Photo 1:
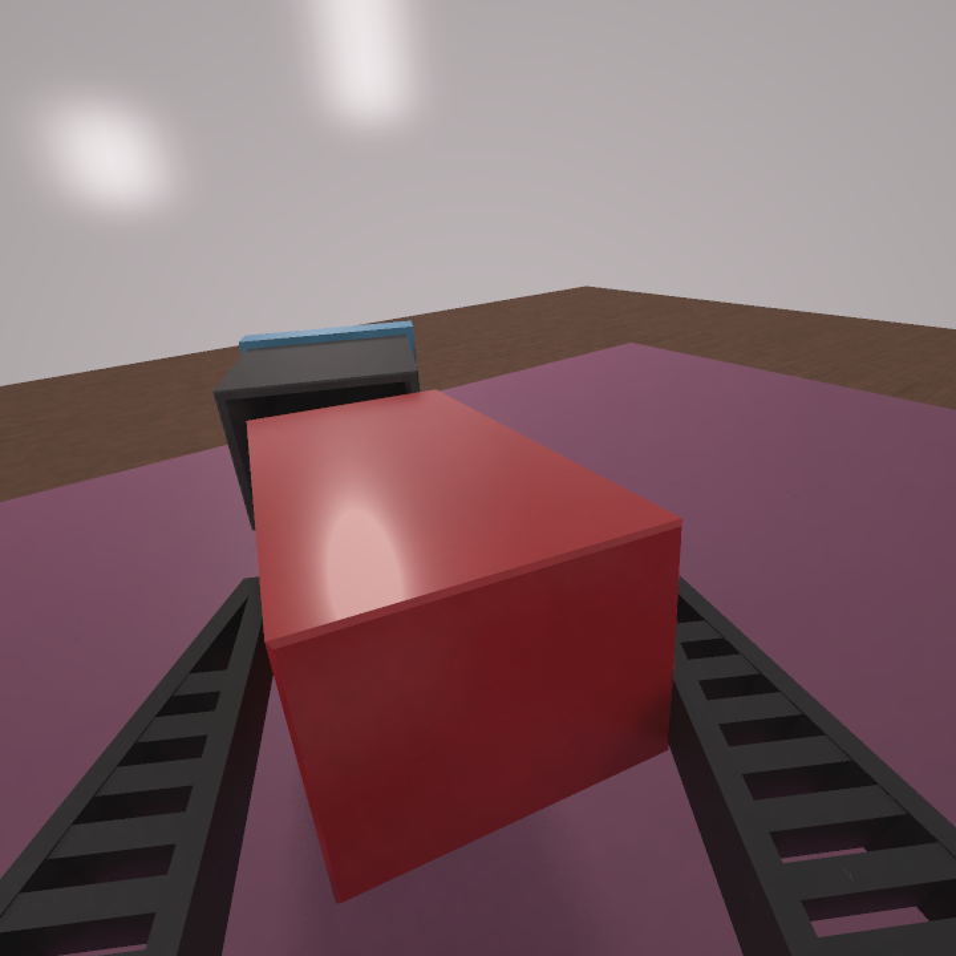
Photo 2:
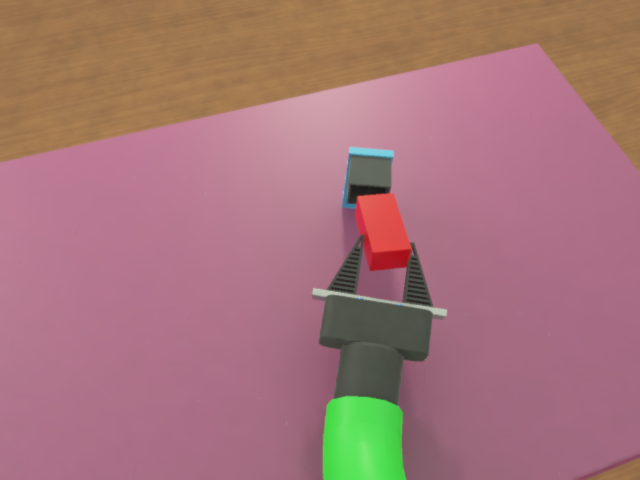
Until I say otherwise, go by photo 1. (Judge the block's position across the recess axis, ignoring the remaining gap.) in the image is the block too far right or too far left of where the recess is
too far right

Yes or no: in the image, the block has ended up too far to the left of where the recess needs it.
No

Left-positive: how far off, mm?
-5.3 mm

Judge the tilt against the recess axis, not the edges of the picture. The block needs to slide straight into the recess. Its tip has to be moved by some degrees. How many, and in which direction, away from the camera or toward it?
9 degrees, toward the camera.

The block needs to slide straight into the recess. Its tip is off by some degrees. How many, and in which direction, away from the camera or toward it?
9 degrees, away from the camera.

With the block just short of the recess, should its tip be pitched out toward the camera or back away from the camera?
Out toward the camera

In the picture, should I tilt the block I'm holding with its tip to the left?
No

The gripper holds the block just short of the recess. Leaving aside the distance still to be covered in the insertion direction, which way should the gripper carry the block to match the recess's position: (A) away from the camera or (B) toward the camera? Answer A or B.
A

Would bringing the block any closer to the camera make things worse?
Yes
